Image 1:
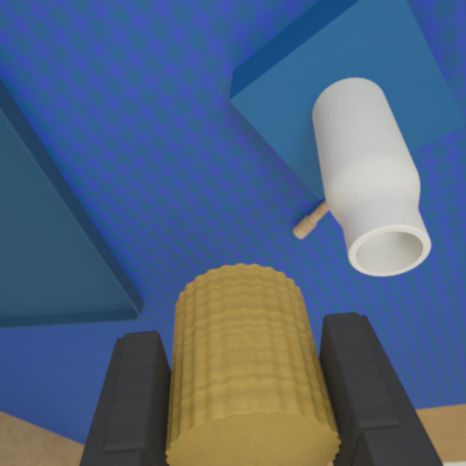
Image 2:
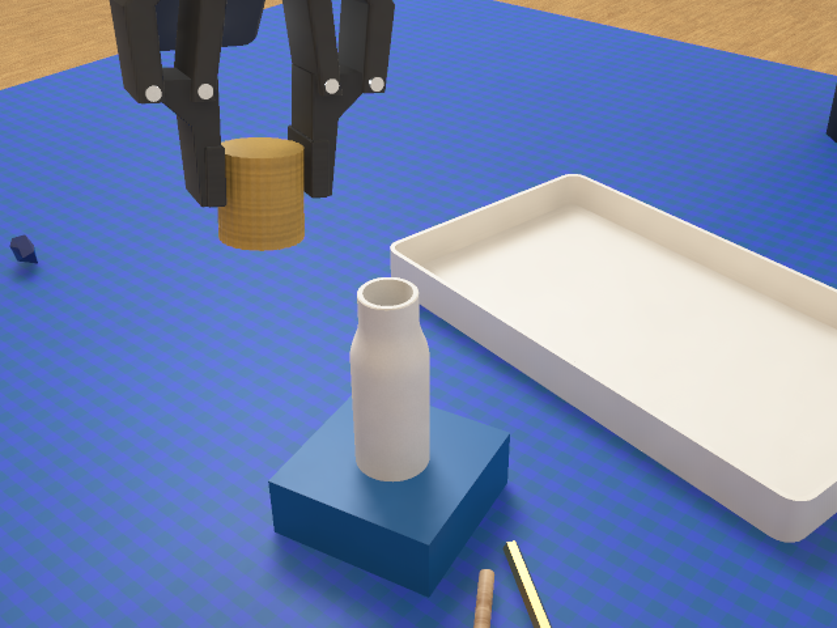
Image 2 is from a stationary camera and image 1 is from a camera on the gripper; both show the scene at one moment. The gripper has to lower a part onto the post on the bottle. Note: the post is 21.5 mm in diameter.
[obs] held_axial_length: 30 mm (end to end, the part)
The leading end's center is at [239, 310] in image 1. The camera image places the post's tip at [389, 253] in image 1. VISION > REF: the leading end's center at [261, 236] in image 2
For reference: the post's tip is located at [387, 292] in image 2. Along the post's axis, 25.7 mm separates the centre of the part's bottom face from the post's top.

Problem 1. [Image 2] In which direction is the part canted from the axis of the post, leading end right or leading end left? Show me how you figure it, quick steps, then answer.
Leading end at [261, 236]
20 mm back along its center line: [260, 177]
If it were straight, that would be at [255, 181]
The difference has a component of 4.5 px right
At about 3.16 px/mm, that's 4.5 / 3.16 = 1.4 mm
Its tail end leans asin(1.4 / 20) = 4° that way, so its leading end points left
Final answer: Left

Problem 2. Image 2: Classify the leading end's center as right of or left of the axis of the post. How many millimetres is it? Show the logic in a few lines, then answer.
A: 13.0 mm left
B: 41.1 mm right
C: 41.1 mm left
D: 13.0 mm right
Leading end at [261, 236], post at [387, 292]
Gap along the axis ≈ 25.7 mm
Pushed straight on, it lands at [268, 302]
Its miss has a component of 119.5 px left
Scale that way ≈ 2.91 px/mm
Offset = 119.5 / 2.91 = 41.1 mm
Final answer: C

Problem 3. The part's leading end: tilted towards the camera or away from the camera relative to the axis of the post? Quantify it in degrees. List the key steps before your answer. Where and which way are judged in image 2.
If it were straight, the part would be seen about 62° from end-on
It's seen about 71° from end-on
Its tail end leans 71 - 62 = 9° away from the camera, so its leading end points towards the camera
Final answer: Towards, 9°

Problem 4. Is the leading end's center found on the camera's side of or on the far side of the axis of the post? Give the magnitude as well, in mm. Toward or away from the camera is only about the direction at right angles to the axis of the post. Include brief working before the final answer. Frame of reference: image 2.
Image 2: leading end at [261, 236], post at [387, 292]
Image 1: leading end at [239, 310], post at [389, 253]
Let g be the gap along the axis, d the offset away from image 2's camera, and s the offset to the right in image 2
s ≈ -41.0 mm
In image 2 it looks 19.5 mm out along the axis: 0.85 g + 0.53 d + 0.04 s = 19.5
In image 1 it looks 4.8 mm out along the axis: 0.79 g - 0.47 d + 0.39 s = 4.8
Solving: g = 25.6 mm, d = -1.2 mm
Final answer: Camera's side, 1.2 mm

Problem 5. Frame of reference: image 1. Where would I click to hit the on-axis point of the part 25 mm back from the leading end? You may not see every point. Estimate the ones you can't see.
[250, 425]

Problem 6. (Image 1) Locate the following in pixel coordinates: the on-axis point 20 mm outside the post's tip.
[407, 317]

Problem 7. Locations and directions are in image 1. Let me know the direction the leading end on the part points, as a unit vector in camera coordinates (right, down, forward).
[-0.05, -0.61, 0.79]

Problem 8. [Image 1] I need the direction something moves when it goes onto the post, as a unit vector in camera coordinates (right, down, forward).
[0.06, -0.72, 0.69]

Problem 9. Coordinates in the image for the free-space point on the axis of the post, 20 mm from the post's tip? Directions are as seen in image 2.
[386, 242]

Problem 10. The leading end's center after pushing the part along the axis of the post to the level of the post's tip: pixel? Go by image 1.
[243, 225]

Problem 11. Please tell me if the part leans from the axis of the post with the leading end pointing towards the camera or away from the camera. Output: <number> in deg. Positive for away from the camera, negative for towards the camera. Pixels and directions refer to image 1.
7
